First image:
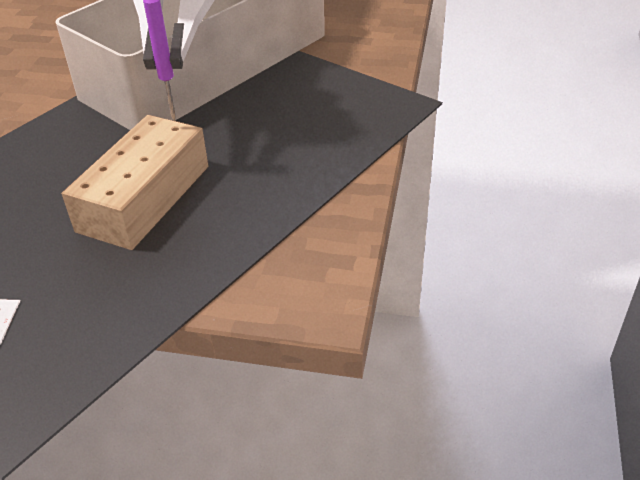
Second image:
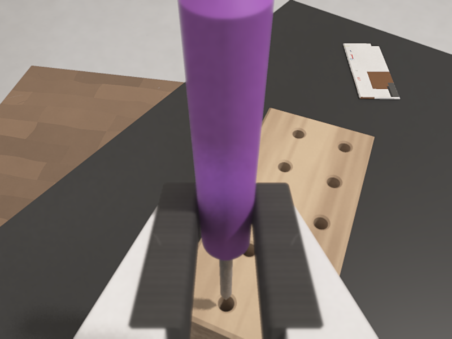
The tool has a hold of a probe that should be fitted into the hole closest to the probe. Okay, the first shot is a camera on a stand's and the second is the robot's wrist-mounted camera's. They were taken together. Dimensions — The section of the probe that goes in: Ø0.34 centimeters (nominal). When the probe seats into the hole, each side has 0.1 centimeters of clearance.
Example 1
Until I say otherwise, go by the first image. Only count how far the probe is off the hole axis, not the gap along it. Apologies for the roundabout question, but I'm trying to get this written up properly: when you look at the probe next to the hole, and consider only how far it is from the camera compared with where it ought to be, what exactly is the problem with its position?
It's too far from the camera
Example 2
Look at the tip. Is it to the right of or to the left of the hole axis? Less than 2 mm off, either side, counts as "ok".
ok
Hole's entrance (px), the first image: (175, 128)
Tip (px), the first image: (174, 121)
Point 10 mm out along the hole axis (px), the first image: (173, 117)
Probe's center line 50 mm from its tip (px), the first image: (162, 60)
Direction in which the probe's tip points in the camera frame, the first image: [0.03, 0.74, 0.67]
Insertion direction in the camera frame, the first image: [0.03, 0.74, 0.67]
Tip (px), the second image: (225, 298)
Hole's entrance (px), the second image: (226, 302)
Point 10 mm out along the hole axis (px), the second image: (226, 290)
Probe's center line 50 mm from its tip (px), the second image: (225, 207)
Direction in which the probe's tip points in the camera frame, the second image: [0.00, 0.63, 0.78]
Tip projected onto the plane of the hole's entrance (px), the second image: (225, 305)
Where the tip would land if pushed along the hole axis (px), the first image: (175, 127)
